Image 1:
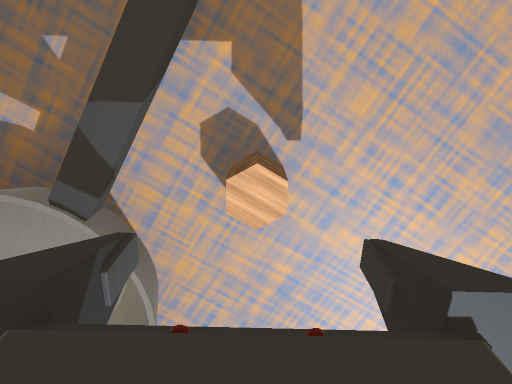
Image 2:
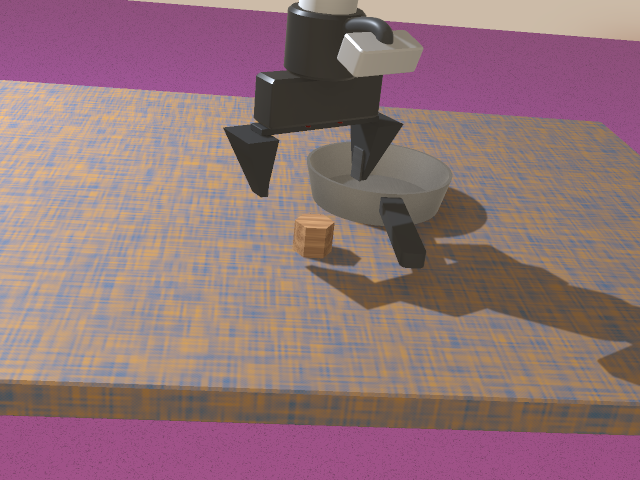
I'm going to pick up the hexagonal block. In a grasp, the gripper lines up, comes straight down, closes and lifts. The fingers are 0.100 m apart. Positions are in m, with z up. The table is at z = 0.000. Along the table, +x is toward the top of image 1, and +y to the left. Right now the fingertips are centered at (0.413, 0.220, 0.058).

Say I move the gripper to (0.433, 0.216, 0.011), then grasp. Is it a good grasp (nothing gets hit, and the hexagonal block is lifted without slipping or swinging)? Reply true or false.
true
